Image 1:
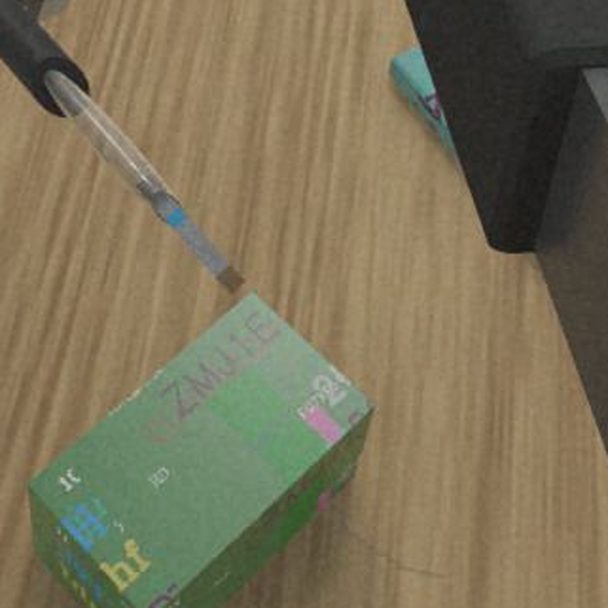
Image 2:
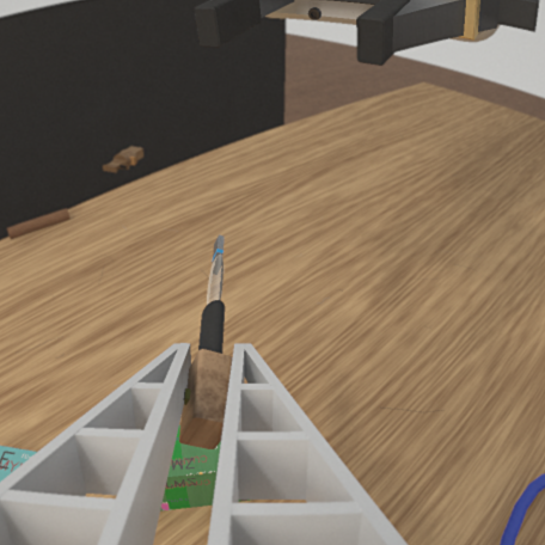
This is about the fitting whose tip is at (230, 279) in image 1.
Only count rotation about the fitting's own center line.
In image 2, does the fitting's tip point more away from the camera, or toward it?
away

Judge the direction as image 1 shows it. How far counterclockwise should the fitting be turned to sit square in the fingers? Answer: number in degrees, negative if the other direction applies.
-23
